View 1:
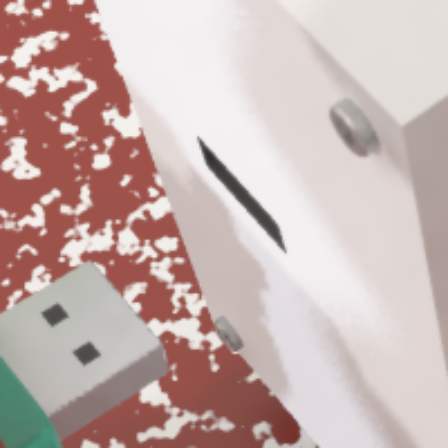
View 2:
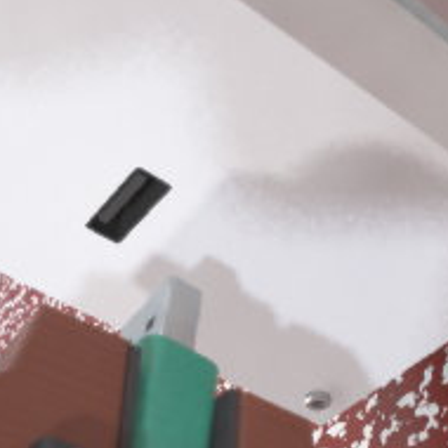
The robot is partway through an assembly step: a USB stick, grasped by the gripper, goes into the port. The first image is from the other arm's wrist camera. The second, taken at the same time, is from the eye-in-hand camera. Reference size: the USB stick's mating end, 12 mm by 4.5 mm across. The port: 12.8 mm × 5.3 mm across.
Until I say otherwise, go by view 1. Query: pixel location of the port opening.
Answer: (241, 194)

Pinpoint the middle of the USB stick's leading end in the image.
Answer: (130, 314)

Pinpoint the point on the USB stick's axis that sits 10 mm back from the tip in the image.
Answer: (33, 374)

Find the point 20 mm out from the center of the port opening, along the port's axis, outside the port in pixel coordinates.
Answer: (50, 324)

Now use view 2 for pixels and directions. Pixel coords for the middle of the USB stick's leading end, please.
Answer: (161, 309)

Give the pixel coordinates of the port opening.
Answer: (127, 207)

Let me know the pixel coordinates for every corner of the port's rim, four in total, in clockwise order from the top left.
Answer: (137, 165), (174, 186), (118, 245), (83, 226)

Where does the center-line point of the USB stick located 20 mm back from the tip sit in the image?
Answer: (136, 441)

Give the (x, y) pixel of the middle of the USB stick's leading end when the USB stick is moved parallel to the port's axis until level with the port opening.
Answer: (168, 230)

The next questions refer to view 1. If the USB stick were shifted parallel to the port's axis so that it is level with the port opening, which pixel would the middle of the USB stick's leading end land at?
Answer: (252, 231)

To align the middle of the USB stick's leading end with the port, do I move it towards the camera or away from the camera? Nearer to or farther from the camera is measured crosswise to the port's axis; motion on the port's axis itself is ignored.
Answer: towards

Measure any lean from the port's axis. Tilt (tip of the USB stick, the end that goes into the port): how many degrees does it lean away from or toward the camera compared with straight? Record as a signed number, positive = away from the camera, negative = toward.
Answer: 4°

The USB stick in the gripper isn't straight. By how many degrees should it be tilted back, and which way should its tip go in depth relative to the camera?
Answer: 4°, tip toward the camera

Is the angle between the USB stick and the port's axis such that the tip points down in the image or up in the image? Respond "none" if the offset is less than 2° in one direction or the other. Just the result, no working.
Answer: down

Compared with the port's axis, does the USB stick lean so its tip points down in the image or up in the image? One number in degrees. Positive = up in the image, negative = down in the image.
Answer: -3

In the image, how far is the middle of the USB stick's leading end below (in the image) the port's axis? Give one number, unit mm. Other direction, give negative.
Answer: 3.2

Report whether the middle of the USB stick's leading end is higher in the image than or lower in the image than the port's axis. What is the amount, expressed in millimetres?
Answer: lower, 3.2 mm
